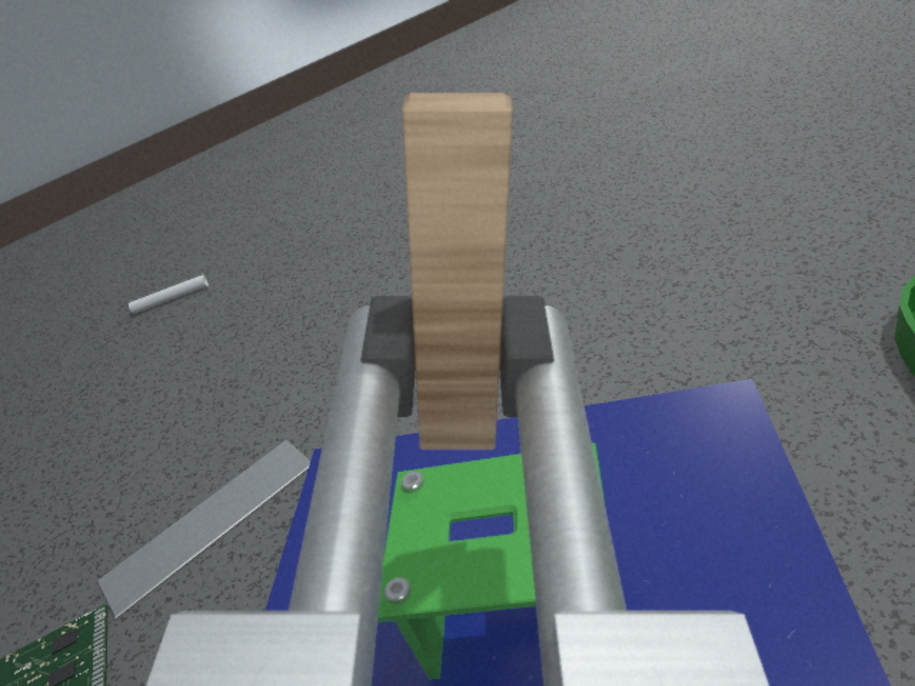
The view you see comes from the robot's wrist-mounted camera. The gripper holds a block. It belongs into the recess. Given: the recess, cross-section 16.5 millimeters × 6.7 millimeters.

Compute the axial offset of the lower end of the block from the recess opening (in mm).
32.4
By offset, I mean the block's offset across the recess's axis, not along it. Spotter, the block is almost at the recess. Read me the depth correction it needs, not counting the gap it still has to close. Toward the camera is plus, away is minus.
-4.8 mm
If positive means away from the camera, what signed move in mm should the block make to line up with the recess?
+4.8 mm
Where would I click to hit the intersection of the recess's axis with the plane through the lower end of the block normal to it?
(442, 431)
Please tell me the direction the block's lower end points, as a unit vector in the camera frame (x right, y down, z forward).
[0.00, 0.78, 0.63]
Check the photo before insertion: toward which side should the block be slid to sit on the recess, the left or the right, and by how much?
The left, 2.1 mm
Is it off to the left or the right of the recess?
right
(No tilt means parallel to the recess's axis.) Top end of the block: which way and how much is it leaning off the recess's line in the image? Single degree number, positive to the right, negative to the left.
14.2°
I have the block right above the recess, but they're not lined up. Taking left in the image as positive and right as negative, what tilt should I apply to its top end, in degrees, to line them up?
14.2°
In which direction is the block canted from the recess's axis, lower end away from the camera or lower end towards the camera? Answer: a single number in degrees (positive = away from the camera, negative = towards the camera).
6.6
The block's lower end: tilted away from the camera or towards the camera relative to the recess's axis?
away
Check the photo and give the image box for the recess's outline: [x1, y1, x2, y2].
[446, 508, 512, 539]
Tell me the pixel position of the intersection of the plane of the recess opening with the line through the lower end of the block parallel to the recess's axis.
(493, 534)
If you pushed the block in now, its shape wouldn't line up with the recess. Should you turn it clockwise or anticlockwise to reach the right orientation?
Turn it clockwise.
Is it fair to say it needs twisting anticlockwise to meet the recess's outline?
No
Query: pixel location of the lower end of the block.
(457, 441)
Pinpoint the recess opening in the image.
(479, 523)
